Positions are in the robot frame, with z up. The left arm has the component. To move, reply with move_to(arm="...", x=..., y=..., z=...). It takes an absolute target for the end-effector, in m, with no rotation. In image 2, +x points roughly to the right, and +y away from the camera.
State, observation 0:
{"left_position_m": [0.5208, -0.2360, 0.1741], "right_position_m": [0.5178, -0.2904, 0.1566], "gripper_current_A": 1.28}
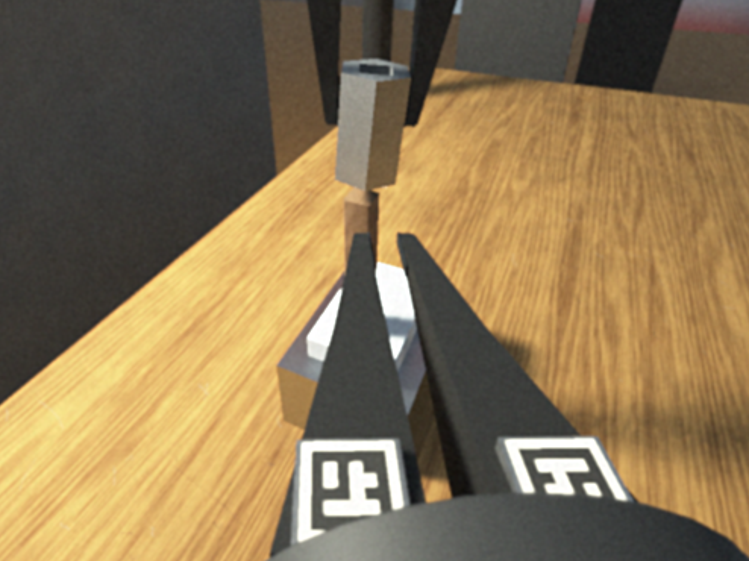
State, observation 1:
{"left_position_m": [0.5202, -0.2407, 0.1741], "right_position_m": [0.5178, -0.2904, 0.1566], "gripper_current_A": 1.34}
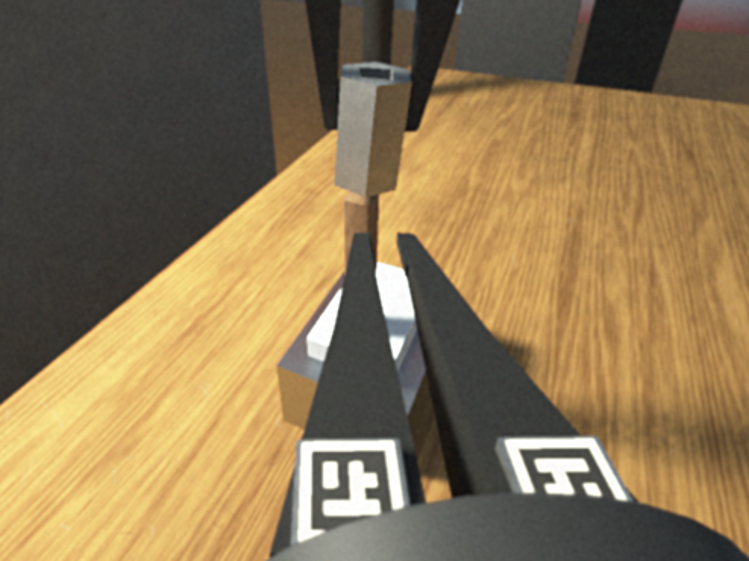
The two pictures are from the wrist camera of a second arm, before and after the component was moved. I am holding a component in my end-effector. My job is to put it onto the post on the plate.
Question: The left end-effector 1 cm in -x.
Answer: move_to(arm="left", x=0.5102, y=-0.2407, z=0.1741)

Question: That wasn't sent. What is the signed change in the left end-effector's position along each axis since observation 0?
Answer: [-0.0006, -0.0047, 0.0000]
